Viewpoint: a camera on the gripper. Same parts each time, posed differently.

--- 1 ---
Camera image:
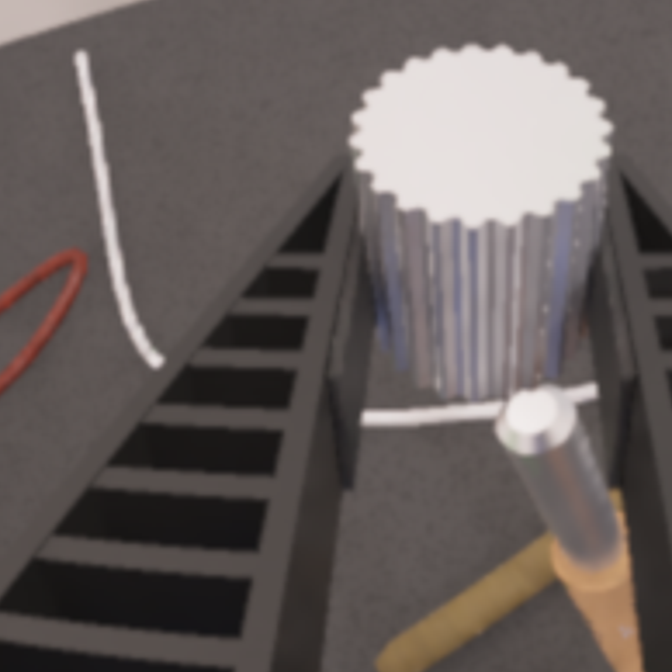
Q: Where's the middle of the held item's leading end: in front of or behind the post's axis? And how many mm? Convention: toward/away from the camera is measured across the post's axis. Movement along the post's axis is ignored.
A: 1.6 mm in front

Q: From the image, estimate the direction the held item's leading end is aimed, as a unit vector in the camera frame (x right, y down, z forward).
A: [0.00, 0.74, 0.68]

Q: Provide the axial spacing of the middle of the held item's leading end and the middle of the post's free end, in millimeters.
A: 20.4

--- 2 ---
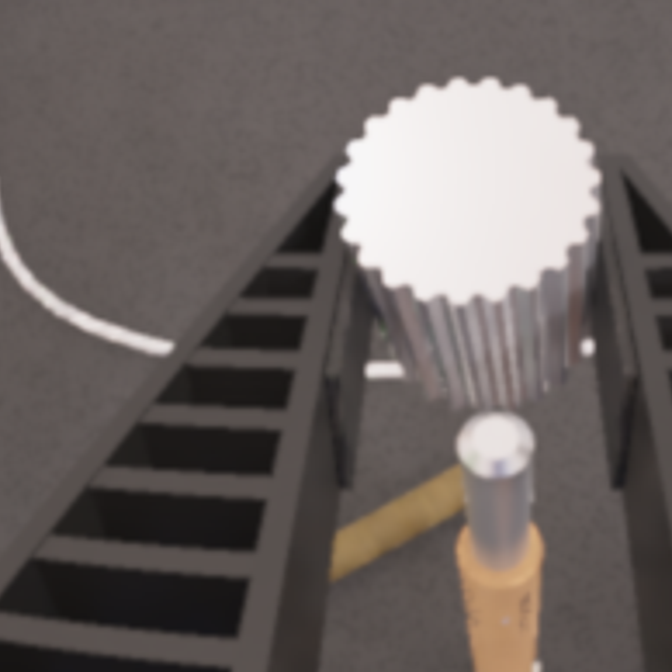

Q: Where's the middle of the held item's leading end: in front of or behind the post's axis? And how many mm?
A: 1.5 mm in front

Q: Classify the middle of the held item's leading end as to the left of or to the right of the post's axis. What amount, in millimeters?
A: 0.2 mm left

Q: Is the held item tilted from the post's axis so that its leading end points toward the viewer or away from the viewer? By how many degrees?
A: 7.0° away

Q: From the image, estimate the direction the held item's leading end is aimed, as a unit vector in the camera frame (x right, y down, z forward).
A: [0.07, 0.59, 0.81]

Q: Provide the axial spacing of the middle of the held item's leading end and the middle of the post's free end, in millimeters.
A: 28.8

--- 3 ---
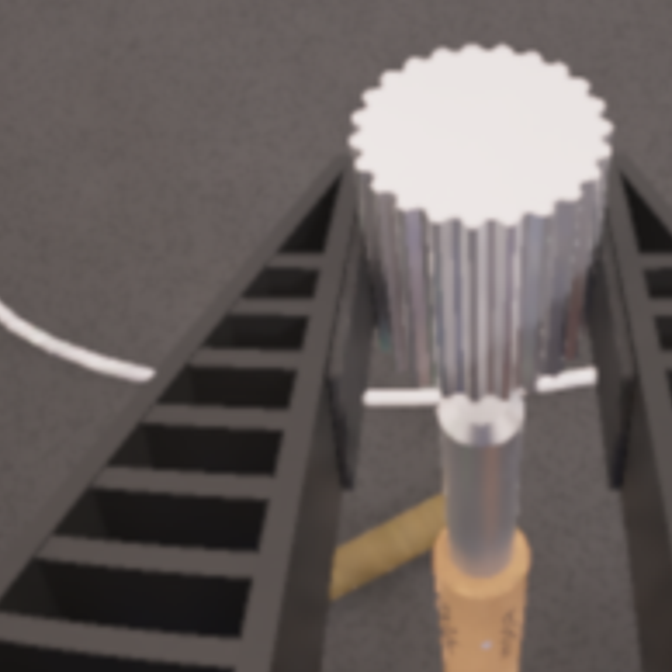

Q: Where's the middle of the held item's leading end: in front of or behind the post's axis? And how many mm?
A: 0.0 mm

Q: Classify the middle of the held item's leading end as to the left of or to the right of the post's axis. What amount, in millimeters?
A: 0.0 mm

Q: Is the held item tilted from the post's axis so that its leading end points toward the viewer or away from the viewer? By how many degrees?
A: 0.0°

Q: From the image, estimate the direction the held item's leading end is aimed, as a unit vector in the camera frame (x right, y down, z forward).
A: [0.00, 0.74, 0.68]

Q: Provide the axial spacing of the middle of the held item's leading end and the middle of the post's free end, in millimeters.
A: 14.8

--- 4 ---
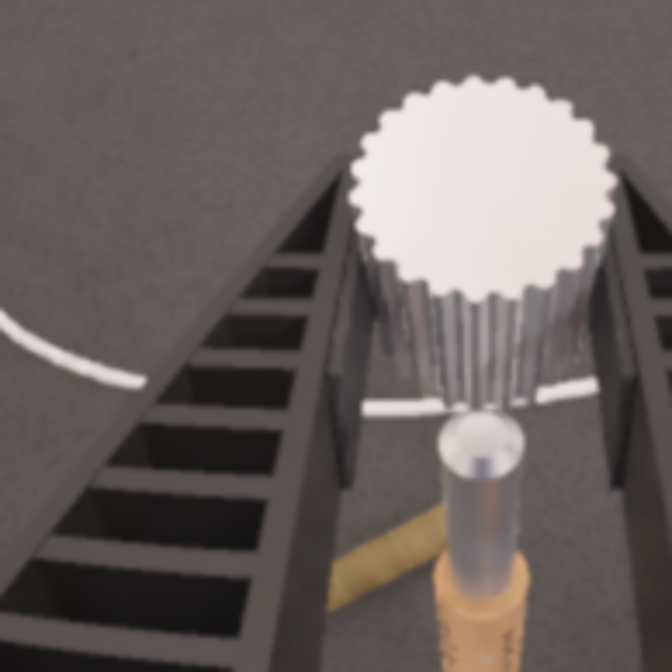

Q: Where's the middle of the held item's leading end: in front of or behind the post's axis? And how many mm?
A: 2.7 mm behind

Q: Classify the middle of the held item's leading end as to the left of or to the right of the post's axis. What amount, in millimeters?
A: 0.1 mm right

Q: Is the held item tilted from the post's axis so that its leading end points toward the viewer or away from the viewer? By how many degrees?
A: 10.8° away

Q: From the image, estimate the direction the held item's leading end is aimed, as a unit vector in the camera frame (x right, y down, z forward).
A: [0.00, 0.59, 0.80]

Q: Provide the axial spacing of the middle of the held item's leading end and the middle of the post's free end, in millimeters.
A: 16.8

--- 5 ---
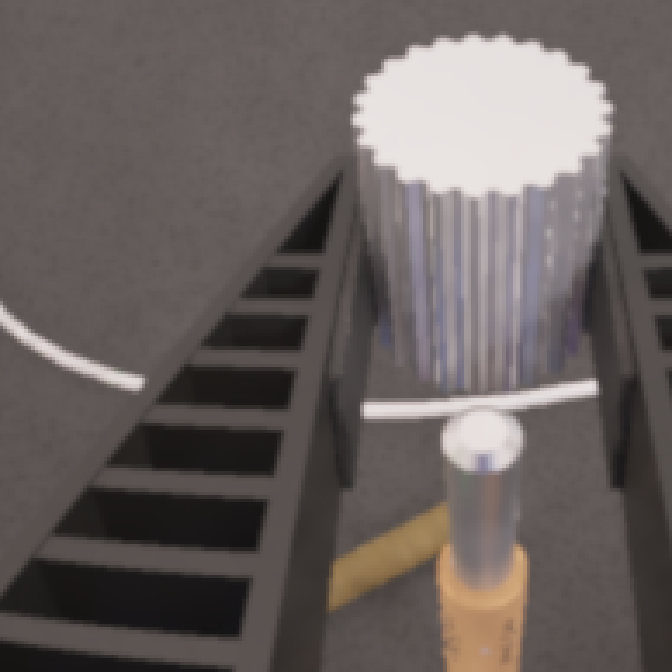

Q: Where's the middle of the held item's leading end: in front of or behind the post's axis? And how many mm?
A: 2.0 mm in front

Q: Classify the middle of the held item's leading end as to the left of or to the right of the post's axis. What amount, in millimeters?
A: 0.1 mm left

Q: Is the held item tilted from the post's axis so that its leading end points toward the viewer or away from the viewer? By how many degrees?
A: 4.3° toward

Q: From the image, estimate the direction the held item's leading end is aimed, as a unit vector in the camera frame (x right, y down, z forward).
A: [0.00, 0.79, 0.62]

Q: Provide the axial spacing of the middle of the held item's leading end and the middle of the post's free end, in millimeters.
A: 24.2

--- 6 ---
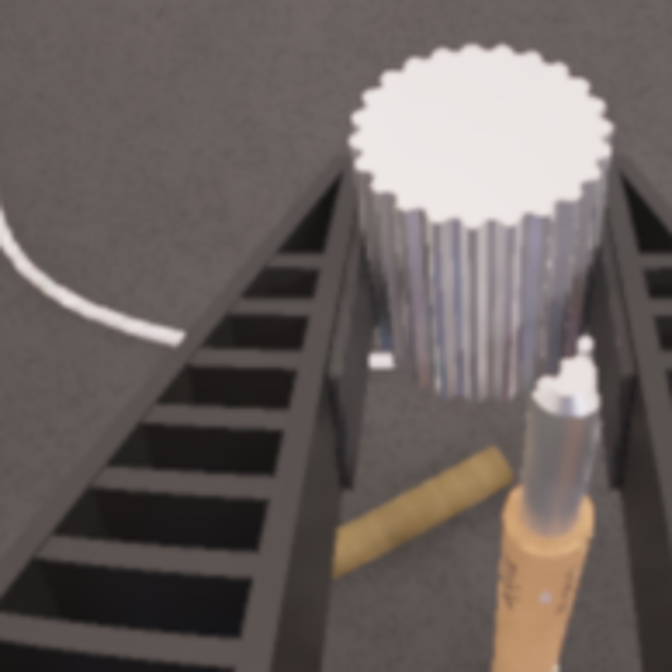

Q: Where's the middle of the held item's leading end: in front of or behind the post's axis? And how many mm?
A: 6.4 mm in front

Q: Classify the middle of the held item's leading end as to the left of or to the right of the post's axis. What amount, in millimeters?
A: 9.0 mm left

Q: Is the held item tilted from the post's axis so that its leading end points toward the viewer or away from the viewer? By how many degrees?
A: 2.4° toward

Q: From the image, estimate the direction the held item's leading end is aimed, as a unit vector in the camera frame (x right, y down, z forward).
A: [0.00, 0.74, 0.68]

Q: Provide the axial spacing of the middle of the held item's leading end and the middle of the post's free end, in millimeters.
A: 20.0

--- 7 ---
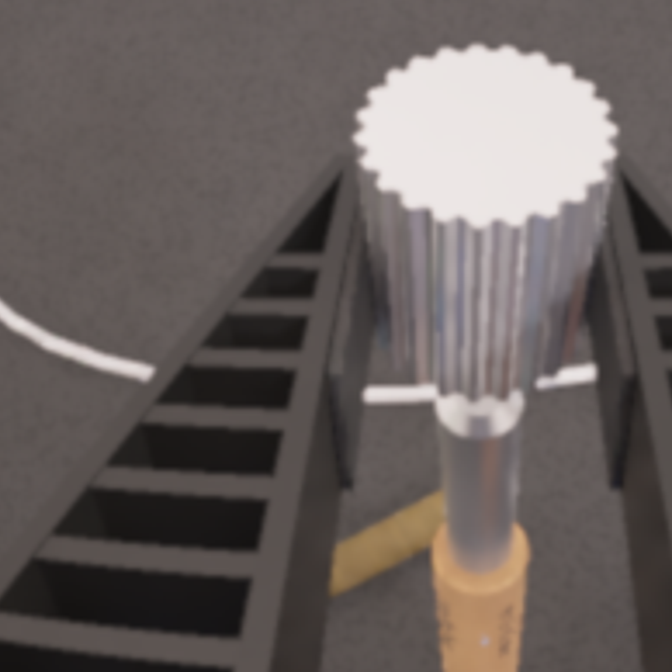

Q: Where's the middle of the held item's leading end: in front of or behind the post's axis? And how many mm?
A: 0.0 mm

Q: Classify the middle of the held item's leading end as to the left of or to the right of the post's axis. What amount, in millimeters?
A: 0.0 mm

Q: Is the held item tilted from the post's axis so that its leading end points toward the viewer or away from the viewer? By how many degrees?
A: 0.0°

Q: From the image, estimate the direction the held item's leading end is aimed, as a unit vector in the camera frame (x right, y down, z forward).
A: [-0.02, 0.74, 0.67]

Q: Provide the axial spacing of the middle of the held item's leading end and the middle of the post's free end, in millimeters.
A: 13.2

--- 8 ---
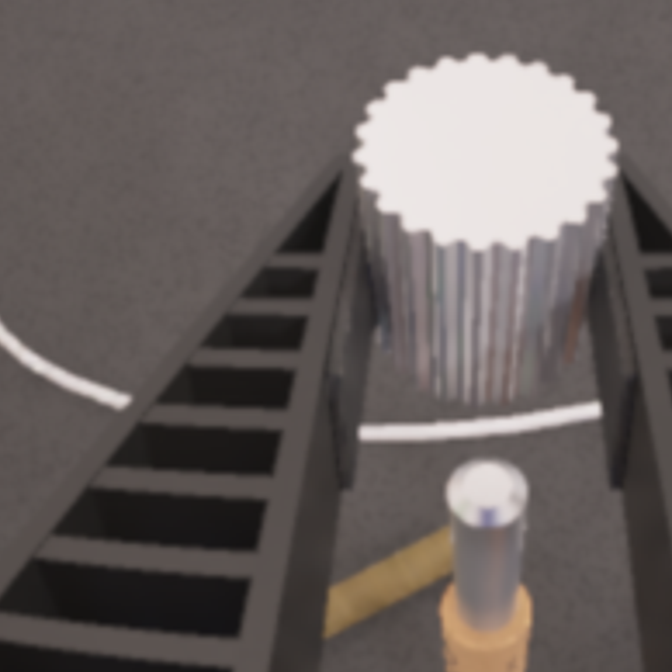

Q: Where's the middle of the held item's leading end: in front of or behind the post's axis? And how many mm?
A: 3.3 mm behind

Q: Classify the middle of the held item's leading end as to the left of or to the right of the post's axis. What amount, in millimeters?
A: 0.8 mm left

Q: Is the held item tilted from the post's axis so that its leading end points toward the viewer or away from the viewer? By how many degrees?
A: 3.4° away

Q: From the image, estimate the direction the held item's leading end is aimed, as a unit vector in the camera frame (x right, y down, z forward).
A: [-0.02, 0.70, 0.72]

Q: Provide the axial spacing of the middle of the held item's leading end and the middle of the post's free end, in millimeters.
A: 26.5
